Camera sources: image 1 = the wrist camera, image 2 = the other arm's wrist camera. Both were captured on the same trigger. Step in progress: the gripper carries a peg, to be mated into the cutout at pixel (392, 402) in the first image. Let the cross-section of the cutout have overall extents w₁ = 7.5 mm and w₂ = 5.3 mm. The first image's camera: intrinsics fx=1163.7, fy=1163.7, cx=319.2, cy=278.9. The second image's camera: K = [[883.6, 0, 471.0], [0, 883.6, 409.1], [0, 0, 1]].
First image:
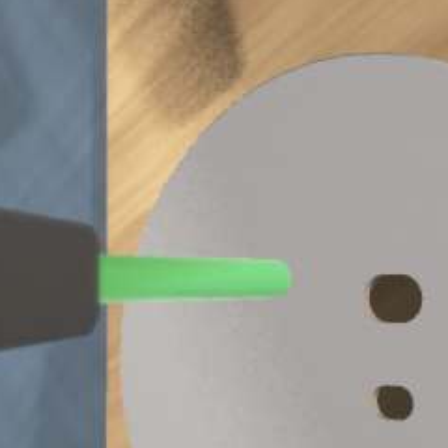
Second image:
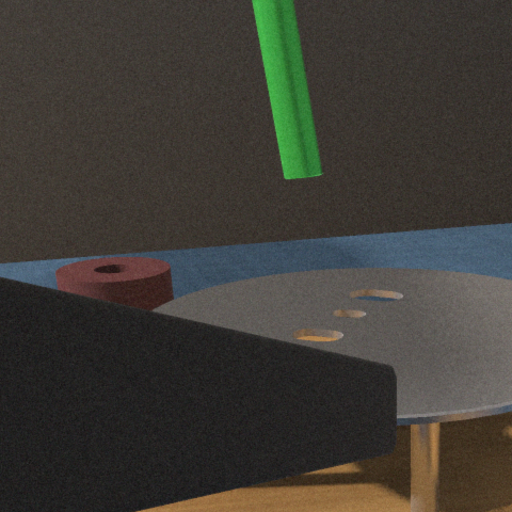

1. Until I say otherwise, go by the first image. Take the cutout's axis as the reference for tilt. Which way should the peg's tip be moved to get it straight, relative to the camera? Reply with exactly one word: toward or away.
toward
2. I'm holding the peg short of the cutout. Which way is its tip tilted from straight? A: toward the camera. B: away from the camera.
B
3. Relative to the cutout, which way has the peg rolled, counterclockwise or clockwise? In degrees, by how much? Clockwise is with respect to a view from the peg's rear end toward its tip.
0.0 degrees
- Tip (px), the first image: (267, 278)
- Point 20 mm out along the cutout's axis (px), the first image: (317, 414)
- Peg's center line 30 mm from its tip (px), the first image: (131, 278)
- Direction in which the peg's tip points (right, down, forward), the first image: [0.45, 0.00, 0.89]
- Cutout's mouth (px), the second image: (348, 313)
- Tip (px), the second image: (303, 176)
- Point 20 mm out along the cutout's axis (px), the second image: (345, 219)
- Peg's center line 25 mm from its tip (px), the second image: (277, 28)
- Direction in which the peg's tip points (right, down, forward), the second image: [0.11, 0.93, 0.34]
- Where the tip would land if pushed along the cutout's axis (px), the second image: (311, 339)
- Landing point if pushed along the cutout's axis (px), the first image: (391, 279)
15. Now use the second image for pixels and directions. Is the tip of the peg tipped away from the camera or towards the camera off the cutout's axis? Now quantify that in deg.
Towards, 3.6 degrees
